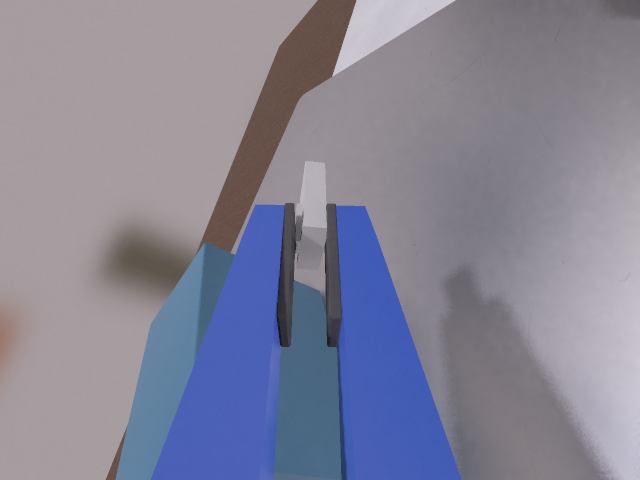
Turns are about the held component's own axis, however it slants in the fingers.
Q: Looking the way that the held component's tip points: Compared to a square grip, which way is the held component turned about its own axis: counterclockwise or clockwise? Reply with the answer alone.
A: Clockwise

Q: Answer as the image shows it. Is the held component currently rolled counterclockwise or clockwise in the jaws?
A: Clockwise

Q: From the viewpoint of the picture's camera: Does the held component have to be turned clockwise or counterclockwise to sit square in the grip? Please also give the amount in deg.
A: Counterclockwise, 7 deg

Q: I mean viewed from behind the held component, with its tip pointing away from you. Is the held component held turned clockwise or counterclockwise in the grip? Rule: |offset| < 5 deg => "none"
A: Clockwise
